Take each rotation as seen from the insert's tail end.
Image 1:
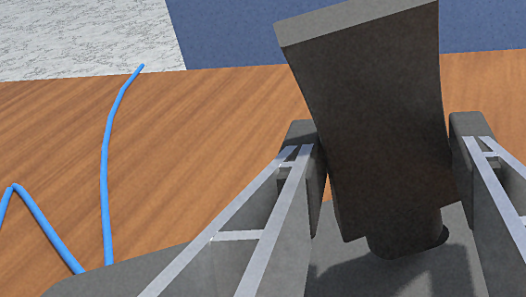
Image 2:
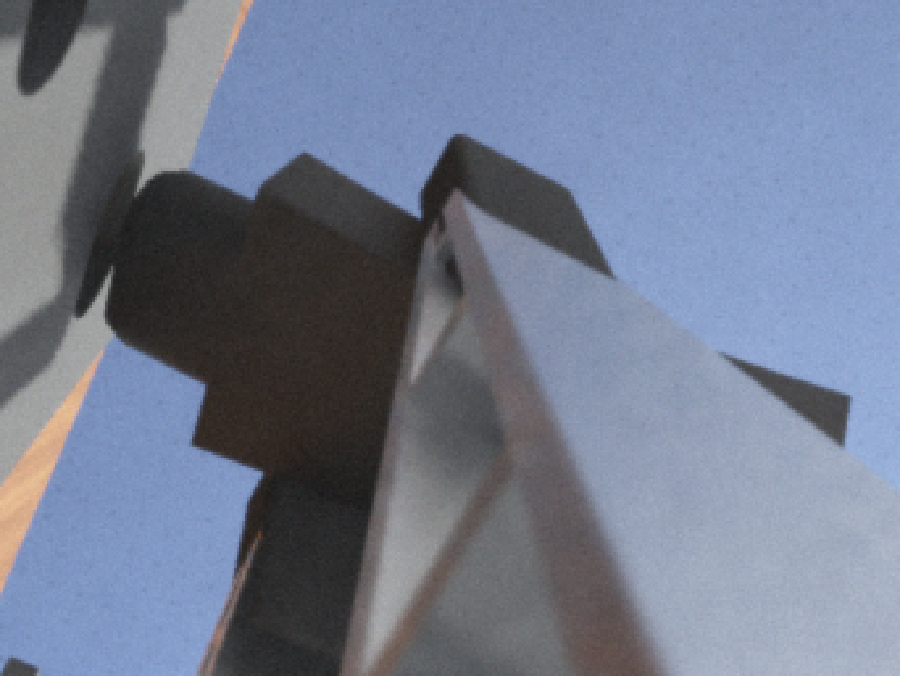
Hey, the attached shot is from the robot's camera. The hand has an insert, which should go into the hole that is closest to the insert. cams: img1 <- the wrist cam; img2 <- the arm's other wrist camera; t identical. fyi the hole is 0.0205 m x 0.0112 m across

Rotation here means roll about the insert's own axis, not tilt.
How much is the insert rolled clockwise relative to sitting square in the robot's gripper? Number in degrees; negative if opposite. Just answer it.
-16

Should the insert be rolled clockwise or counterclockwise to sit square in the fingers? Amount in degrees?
16 deg clockwise
